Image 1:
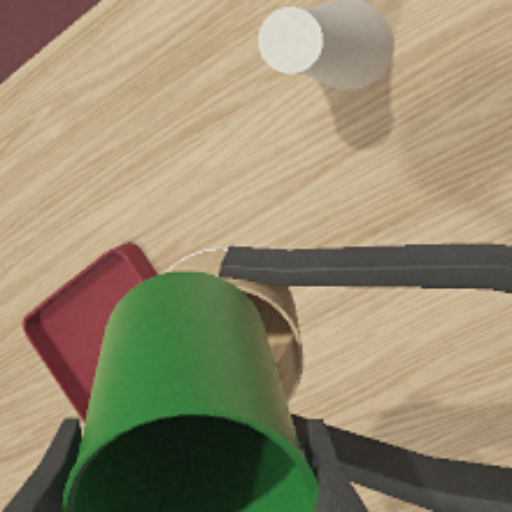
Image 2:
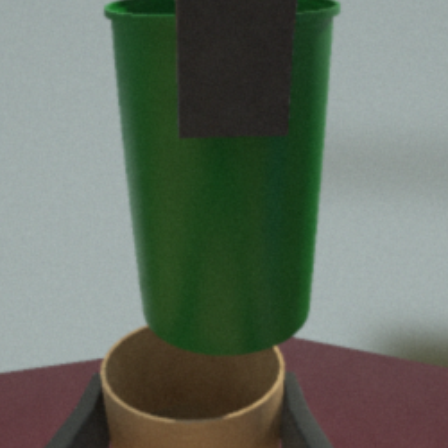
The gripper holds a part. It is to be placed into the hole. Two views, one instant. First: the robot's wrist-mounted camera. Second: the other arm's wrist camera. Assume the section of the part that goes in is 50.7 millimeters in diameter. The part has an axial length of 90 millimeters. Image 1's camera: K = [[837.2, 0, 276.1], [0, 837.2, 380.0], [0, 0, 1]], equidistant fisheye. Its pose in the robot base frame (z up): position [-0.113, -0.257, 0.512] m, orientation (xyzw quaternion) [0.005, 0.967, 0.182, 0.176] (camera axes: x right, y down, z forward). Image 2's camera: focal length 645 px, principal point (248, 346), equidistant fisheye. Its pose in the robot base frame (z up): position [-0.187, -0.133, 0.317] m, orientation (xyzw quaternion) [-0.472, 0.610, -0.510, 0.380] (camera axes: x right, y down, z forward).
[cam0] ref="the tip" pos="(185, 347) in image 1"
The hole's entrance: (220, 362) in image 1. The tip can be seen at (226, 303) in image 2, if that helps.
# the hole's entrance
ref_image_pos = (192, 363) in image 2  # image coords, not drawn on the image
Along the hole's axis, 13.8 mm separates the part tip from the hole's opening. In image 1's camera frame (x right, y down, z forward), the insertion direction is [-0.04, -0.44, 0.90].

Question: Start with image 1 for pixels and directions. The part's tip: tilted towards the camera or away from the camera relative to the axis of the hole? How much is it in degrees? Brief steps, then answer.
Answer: If it were straight, the part would be seen about 24° from end-on
It's seen about 25° from end-on
Its tail end leans 25 - 24 = 1° away from the camera, so its tip points towards the camera
Answer: Towards, 1 degree

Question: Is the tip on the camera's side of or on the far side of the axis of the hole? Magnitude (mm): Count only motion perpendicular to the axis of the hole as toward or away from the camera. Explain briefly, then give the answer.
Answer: Image 1: tip at (185, 347), hole at (220, 362)
Image 2: tip at (226, 303), hole at (192, 363)
Let g be the gap along the axis, d the offset away from image 1's camera, and s the offset to the right in image 1
s ≈ -11.7 mm
In image 1 it looks -4.2 mm out along the axis: 0.42 g + 0.9 d + 0.05 s = -4.2
In image 2 it looks 17.7 mm out along the axis: 0.82 g + 0.02 d - 0.57 s = 17.7
Solving: g = 13.7 mm, d = -10.4 mm
Answer: Camera's side, 10.4 mm

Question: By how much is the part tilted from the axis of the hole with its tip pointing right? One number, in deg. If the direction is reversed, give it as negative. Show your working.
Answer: Tip at (185, 347)
50 mm back along its center line: (188, 430)
If it were straight, that would be at (174, 426)
The difference has a component of 13.9 px right
At about 3.89 px/mm, that's 13.9 / 3.89 = 3.6 mm
Its tail end leans asin(3.6 / 50) = 4° that way, so its tip points left
Answer: -4

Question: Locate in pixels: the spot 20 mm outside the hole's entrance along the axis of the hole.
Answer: (219, 389)

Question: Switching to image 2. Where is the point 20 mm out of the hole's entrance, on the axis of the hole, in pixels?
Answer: (190, 305)

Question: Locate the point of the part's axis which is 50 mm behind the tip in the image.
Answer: (223, 147)

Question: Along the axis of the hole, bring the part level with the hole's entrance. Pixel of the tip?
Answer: (226, 341)

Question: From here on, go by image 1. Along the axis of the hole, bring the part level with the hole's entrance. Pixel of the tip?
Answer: (187, 330)

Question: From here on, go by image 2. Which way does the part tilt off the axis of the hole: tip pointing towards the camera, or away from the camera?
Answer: Away

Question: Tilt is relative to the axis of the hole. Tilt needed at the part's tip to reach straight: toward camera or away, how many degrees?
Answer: Toward, 4°
